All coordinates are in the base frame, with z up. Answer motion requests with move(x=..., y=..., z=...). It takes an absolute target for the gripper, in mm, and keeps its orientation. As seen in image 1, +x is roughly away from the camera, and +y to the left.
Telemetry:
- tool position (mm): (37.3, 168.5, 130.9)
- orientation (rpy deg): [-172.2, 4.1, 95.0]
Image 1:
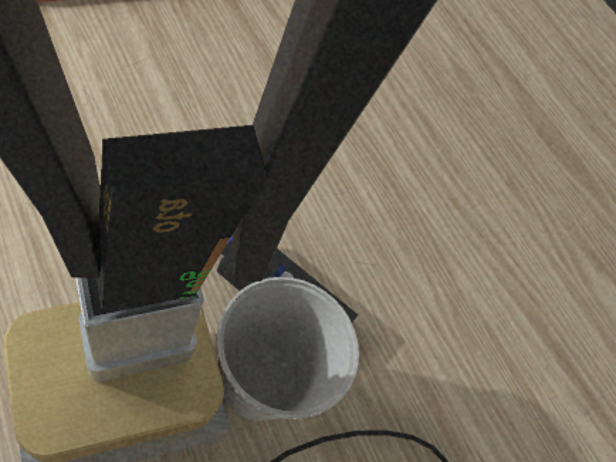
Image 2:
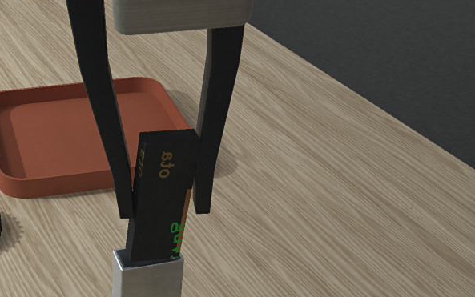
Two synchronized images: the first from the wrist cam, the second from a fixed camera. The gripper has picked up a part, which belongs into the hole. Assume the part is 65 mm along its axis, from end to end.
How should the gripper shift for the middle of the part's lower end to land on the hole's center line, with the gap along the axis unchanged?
move(x=38.0, y=170.2, z=130.9)

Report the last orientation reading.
[-172.2, 4.1, 95.0]
